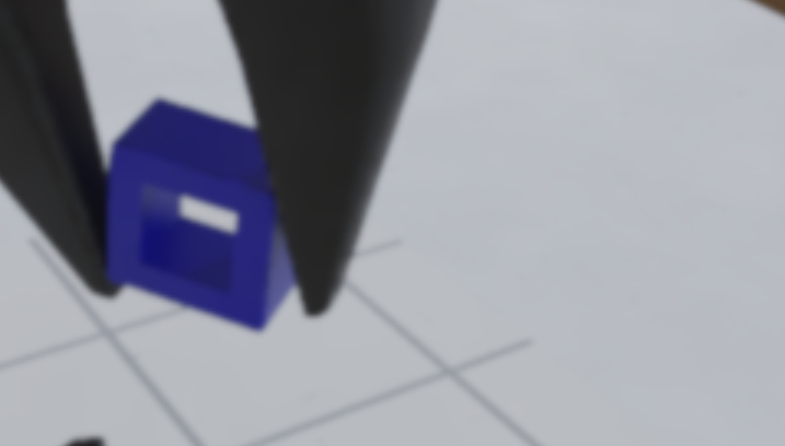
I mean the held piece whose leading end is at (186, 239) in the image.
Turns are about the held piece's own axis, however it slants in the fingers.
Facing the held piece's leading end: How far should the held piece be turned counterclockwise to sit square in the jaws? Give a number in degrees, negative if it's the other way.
+16
